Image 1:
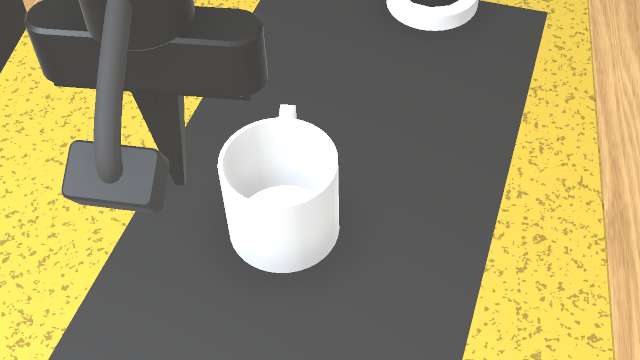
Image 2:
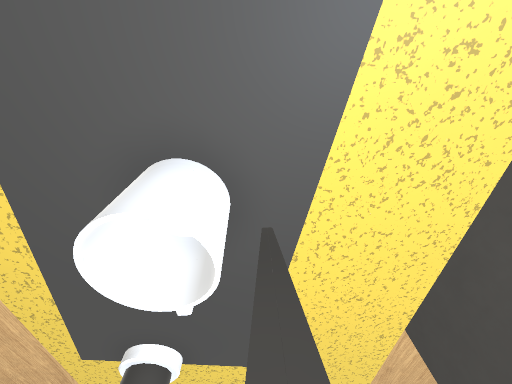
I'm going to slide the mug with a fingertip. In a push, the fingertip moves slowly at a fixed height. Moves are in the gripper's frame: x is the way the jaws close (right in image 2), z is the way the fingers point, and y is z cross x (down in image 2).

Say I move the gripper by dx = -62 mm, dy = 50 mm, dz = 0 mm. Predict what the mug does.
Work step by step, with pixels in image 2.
The push goes from [266, 229] to [191, 279].
In image 2, it goes mostly left.
The center of mass is at [175, 228]. Projected to the push's height, it's at [167, 245].
The push's line passes below the center of mass.
Pushing left, below the center of mass, turns it clockwise.
Answer: It slides, and turns clockwise by about 25° (seen from above).

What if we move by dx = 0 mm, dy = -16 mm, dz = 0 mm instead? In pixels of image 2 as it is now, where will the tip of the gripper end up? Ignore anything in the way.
[267, 210]

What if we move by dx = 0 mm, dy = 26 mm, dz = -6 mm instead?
[267, 262]
